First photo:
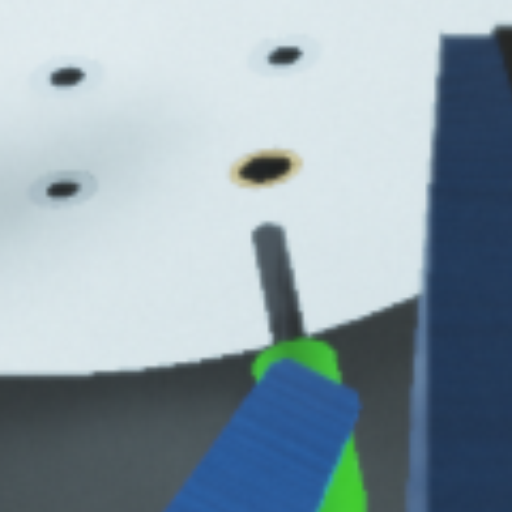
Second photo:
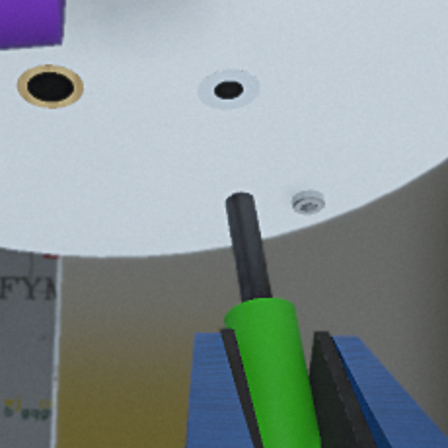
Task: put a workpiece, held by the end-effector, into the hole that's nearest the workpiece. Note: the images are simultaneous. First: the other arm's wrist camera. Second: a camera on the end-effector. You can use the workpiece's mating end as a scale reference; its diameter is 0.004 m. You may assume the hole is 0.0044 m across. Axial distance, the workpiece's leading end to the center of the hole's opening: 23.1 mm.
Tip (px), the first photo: [267, 228]
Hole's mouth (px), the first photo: [284, 55]
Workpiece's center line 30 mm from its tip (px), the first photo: [313, 457]
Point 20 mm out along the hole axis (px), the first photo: [314, 198]
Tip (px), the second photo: [238, 197]
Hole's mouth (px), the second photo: [228, 89]
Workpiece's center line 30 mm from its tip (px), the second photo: [274, 402]
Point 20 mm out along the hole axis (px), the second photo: [234, 203]
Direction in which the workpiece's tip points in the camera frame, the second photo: [-0.08, -0.88, 0.46]
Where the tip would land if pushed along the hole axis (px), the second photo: [231, 62]
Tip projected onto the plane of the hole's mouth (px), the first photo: [234, 62]
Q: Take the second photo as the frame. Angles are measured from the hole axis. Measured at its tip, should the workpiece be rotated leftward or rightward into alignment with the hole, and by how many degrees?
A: Rightward, 6°
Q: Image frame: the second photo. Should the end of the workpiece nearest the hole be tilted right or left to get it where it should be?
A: right
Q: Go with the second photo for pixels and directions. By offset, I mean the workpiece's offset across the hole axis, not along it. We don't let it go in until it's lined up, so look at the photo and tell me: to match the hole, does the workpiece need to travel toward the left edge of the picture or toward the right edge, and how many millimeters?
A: Toward the left edge, 0.7 mm
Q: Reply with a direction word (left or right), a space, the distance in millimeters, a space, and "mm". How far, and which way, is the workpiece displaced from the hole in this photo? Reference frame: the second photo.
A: right 0.7 mm
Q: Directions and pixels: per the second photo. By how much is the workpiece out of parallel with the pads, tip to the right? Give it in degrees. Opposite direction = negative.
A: -6
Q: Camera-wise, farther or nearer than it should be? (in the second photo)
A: Nearer
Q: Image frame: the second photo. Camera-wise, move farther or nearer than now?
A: Farther
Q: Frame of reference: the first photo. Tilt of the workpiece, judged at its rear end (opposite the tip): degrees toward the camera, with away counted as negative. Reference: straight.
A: 6°
